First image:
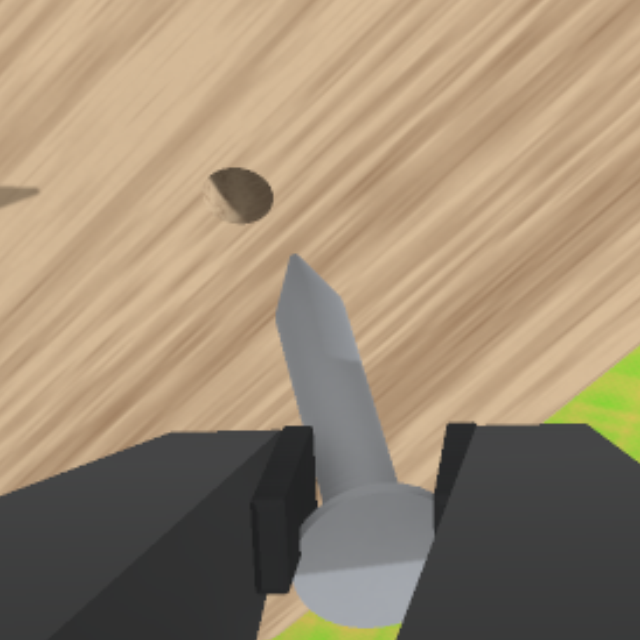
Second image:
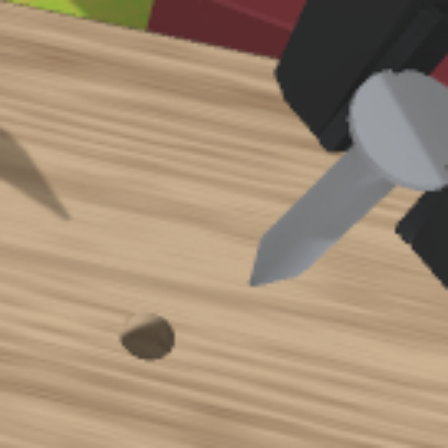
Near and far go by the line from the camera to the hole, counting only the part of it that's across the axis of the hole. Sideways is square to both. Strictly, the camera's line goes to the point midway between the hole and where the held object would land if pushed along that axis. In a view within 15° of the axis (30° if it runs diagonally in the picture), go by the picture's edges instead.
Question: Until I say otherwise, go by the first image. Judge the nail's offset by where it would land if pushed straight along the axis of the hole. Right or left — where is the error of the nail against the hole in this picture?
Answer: Right
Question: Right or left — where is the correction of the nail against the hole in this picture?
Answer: Left
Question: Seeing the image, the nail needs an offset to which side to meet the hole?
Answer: The left
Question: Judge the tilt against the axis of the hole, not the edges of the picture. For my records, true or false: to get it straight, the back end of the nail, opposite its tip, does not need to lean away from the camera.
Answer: False
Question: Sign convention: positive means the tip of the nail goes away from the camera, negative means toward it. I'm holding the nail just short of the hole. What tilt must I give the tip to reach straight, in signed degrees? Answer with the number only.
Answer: -8
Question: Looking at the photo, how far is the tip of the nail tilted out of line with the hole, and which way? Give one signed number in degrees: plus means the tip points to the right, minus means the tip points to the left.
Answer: -12°
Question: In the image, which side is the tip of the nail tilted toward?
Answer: Left
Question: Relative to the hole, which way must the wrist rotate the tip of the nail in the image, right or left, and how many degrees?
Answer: Right, 12 degrees
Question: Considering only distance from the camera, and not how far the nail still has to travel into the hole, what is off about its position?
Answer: It is too close to the camera
